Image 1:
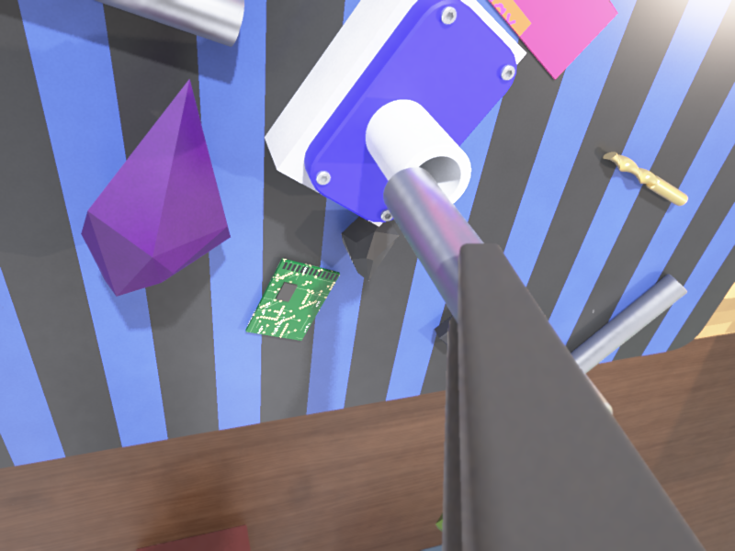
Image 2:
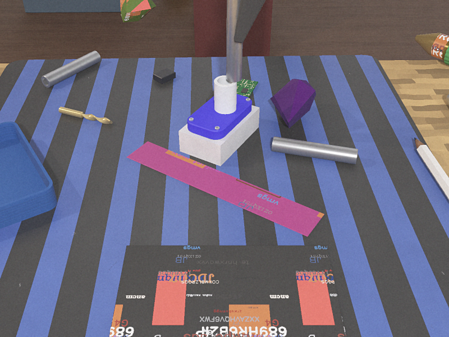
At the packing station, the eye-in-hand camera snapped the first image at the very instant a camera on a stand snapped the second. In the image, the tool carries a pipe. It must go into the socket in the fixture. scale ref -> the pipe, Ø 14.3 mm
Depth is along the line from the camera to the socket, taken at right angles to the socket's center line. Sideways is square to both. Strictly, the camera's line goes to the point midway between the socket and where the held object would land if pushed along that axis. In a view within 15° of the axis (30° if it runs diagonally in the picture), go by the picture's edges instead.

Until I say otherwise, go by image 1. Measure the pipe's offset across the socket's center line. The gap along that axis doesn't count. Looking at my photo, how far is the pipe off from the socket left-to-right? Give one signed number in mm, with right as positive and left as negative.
-7 mm
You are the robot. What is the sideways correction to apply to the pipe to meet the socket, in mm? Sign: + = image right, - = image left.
+7 mm
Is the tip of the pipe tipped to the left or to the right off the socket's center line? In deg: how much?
0°
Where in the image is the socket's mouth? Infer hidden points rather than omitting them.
(435, 181)
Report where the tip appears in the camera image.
(408, 191)
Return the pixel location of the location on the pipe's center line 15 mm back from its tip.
(430, 222)
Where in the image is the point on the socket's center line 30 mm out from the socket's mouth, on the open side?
(486, 246)
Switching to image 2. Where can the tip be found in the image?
(234, 78)
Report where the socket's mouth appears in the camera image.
(225, 80)
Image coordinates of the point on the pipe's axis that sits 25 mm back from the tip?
(234, 53)
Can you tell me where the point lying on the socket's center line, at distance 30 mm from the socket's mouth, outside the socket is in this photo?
(225, 50)
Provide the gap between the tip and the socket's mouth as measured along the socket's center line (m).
0.001
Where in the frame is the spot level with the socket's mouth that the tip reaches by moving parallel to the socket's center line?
(234, 79)
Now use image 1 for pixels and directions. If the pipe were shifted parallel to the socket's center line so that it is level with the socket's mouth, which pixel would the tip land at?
(407, 189)
